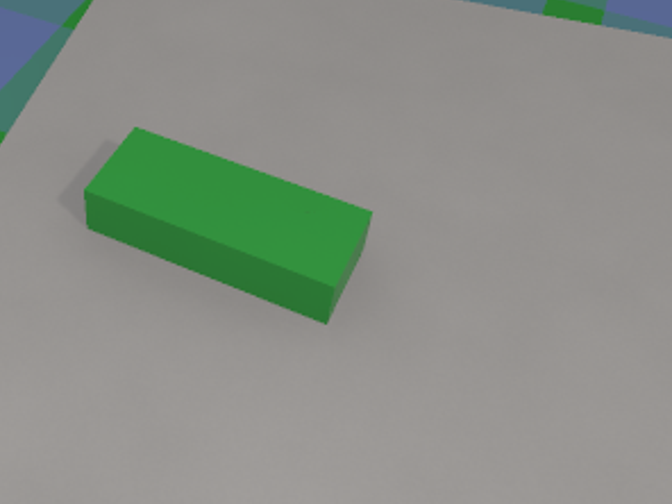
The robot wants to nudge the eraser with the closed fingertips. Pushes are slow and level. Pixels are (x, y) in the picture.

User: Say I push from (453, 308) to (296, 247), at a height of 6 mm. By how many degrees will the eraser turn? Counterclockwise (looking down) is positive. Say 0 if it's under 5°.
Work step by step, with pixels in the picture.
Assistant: In the picture, it goes mostly left.
The center of mass is at (225, 220).
The push's line passes through the center of mass.
Pushing left, through the center of mass, slides it with almost no turn.
Answer: 0
